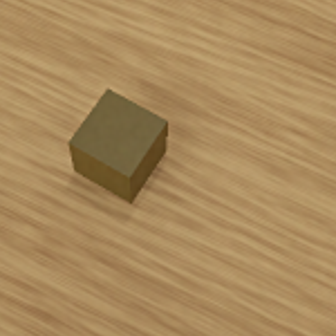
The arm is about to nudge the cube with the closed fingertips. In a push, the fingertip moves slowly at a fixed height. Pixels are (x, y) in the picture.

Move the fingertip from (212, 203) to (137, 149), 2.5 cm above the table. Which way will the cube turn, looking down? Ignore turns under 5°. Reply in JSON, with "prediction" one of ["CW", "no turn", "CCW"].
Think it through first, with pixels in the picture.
In the picture, it goes mostly left.
The center of mass is at (119, 146). Projected to the push's height, it's at (118, 136).
The push's line passes through the center of mass.
Pushing left, through the center of mass, slides it with almost no turn.
Answer: {"prediction": "no turn"}
